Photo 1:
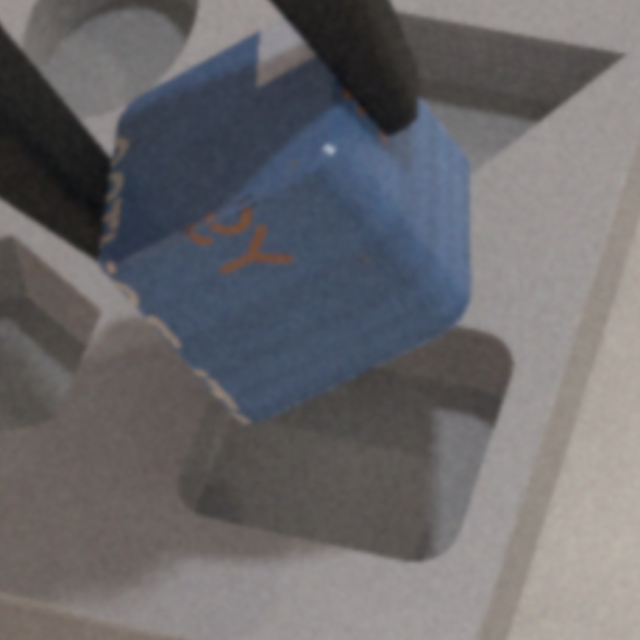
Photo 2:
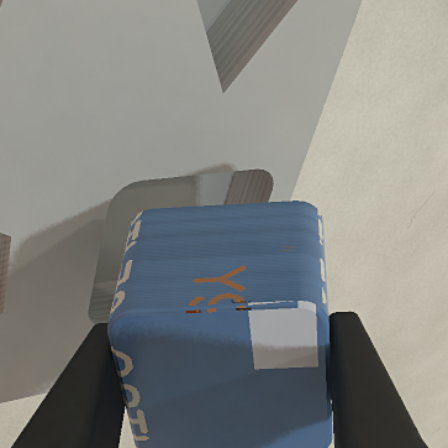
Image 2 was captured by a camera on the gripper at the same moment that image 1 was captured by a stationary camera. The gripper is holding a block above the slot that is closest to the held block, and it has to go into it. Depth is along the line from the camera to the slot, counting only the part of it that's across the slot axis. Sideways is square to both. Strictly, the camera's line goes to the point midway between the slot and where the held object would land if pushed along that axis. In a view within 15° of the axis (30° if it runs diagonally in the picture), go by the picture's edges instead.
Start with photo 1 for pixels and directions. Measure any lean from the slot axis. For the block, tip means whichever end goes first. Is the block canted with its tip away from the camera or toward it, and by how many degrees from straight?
Tip toward the camera, 15°
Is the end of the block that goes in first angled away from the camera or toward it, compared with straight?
toward
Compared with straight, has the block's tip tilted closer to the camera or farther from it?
Closer to the camera.
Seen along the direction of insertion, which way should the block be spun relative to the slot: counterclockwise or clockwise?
It should be spun clockwise.
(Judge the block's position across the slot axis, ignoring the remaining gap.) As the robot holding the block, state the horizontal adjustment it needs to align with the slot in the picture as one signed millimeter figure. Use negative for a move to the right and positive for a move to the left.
+2.7 mm
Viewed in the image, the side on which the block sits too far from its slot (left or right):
Right
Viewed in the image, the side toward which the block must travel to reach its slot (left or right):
Left
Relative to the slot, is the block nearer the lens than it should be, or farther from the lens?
Farther
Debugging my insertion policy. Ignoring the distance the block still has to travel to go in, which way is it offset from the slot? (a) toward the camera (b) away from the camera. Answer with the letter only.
b
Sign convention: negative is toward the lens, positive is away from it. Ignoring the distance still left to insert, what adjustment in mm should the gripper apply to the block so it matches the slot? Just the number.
-7.2
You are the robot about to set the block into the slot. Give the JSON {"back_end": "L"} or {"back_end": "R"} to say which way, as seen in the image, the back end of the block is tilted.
{"back_end": "L"}
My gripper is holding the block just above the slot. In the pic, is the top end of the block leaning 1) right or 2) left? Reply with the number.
2
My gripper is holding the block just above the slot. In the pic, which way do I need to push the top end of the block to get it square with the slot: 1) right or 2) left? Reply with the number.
1
